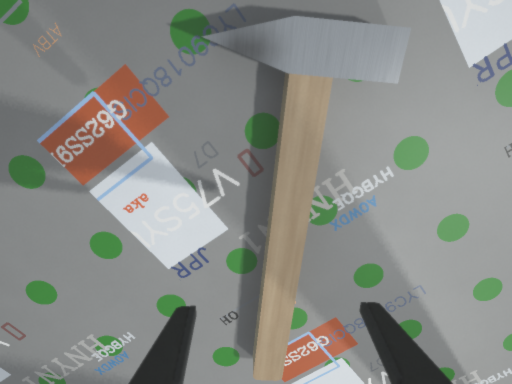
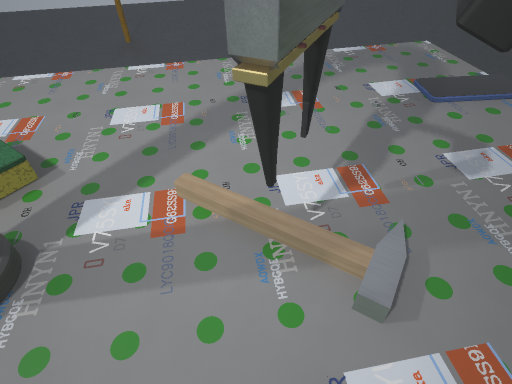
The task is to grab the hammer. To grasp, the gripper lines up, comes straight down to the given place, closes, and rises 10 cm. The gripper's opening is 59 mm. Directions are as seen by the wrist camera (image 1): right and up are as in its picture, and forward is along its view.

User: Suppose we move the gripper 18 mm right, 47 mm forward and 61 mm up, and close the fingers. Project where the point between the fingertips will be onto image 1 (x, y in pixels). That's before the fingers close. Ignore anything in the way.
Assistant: (307, 153)

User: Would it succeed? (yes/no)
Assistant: yes
